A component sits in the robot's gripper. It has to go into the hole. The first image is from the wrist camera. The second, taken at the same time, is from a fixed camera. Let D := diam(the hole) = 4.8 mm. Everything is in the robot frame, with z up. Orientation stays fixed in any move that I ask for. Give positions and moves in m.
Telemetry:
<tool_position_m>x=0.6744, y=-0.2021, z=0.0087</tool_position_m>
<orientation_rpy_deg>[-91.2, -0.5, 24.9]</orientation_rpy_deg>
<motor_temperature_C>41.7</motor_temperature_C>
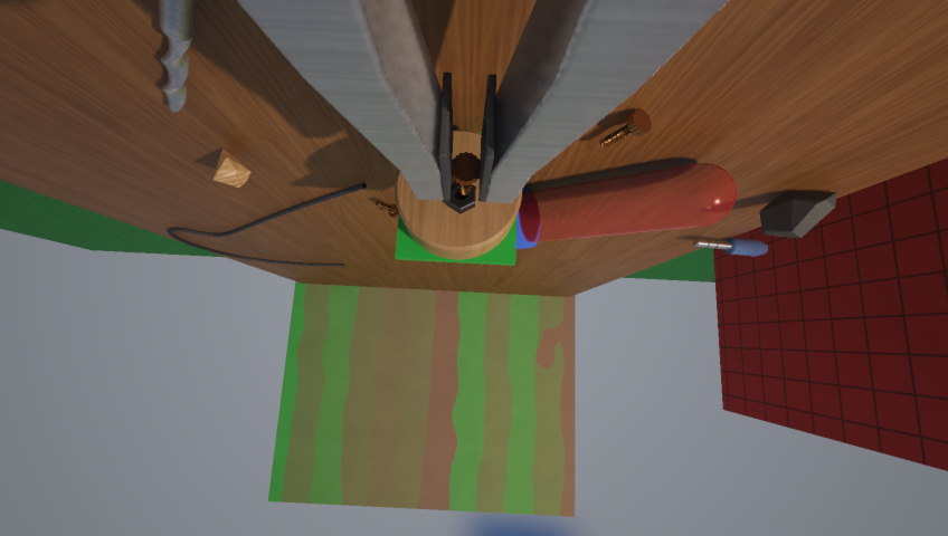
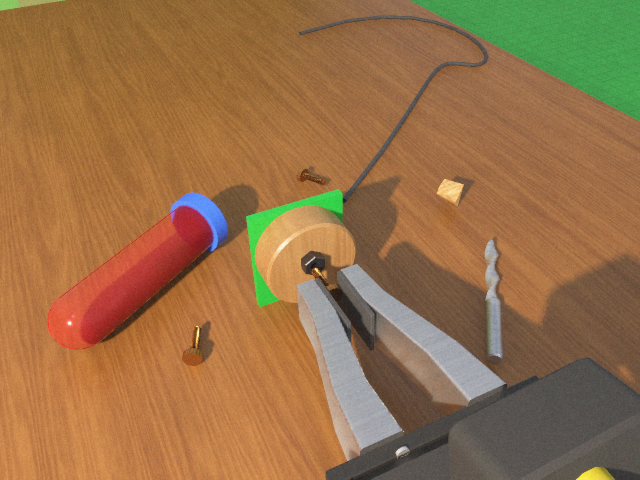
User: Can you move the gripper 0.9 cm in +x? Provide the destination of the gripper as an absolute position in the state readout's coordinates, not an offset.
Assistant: x=0.6834, y=-0.2021, z=0.0087
